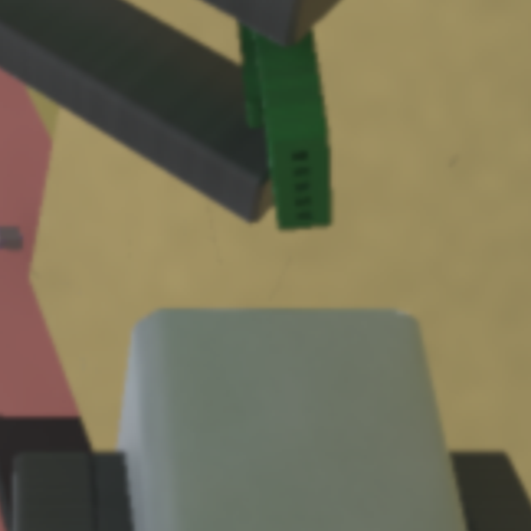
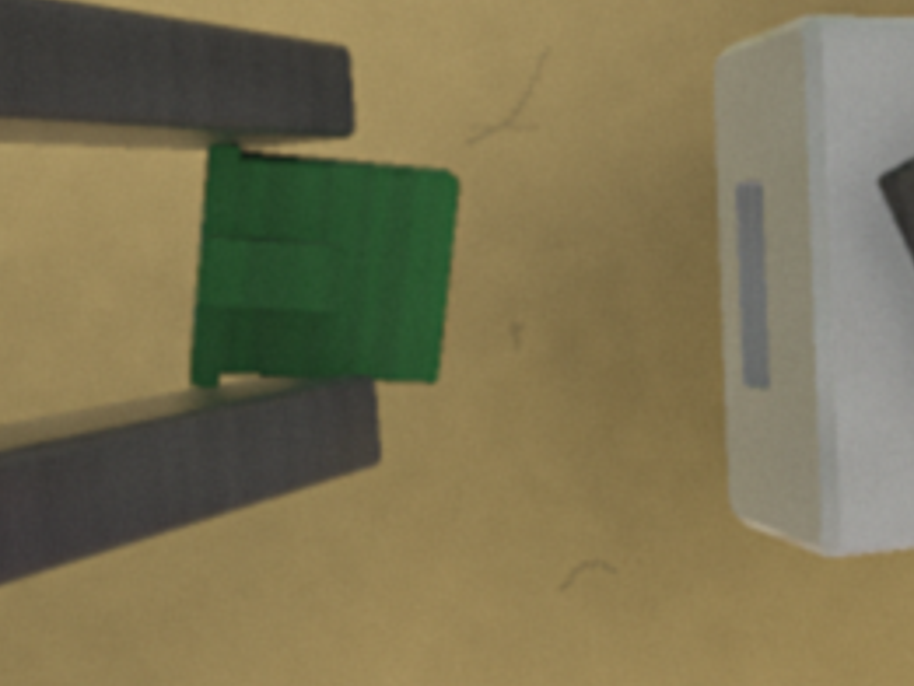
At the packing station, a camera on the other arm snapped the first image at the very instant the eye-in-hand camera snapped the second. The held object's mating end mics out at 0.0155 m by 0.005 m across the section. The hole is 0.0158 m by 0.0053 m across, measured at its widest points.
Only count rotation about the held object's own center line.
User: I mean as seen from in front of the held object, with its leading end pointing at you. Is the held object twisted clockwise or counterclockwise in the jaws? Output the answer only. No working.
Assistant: Counterclockwise

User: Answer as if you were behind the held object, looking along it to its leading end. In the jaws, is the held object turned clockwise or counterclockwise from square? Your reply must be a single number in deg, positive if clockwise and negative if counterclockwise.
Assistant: 12
